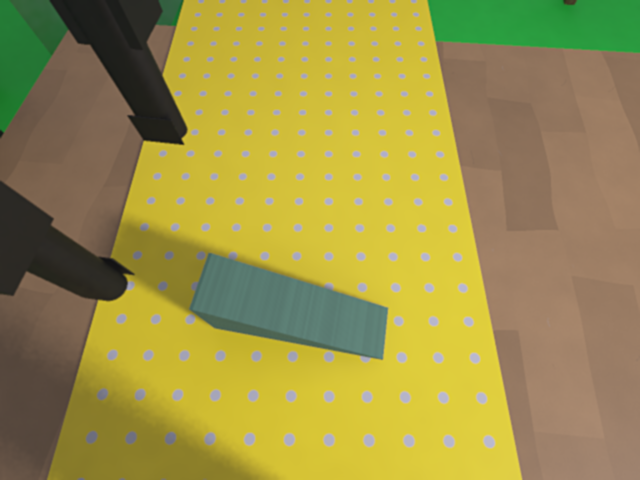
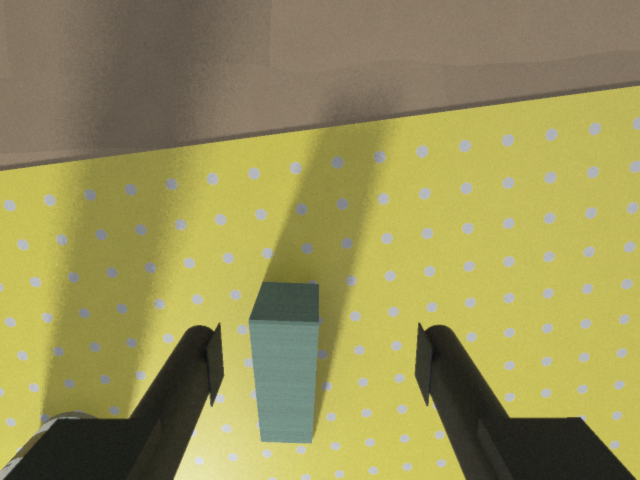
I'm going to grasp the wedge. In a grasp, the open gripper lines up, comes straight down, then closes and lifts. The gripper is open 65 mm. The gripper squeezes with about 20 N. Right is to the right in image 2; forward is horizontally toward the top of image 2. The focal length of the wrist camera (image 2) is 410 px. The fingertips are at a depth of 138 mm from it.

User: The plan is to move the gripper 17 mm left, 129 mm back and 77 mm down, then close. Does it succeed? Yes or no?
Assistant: No
